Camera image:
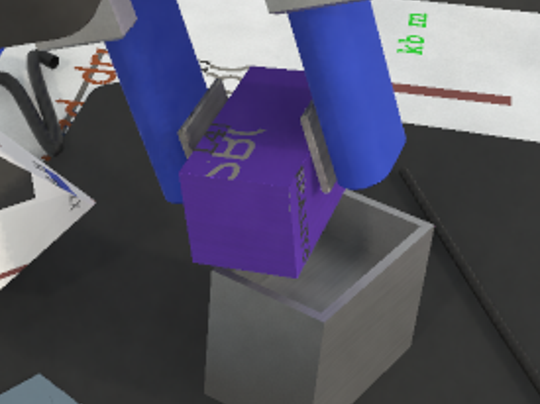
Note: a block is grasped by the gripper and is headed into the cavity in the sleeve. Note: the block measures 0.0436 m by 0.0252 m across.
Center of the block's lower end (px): [277, 213]
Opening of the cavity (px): [325, 247]
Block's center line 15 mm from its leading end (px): [272, 159]
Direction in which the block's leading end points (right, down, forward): [0.15, 0.68, 0.72]
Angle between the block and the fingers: 13°
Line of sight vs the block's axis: 54°
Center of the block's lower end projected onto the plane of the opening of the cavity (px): [275, 234]

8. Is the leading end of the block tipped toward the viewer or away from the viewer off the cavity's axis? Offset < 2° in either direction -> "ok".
Away

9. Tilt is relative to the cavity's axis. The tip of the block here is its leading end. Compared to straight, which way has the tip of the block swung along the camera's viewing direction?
Away from the camera

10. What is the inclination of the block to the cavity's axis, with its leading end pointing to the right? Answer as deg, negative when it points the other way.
9

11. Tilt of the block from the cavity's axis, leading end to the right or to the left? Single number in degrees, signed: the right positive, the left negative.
9

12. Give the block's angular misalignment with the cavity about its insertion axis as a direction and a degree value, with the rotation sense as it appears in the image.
anticlockwise 14 deg

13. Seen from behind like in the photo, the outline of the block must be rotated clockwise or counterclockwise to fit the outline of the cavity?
clockwise

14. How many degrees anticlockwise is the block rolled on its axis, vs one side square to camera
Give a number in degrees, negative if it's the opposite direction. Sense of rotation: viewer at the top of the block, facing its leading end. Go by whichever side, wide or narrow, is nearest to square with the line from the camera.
-24

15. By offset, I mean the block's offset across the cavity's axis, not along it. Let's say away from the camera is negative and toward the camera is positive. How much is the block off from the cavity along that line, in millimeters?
-3.1 mm

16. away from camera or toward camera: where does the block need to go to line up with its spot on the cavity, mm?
toward camera, 3.1 mm
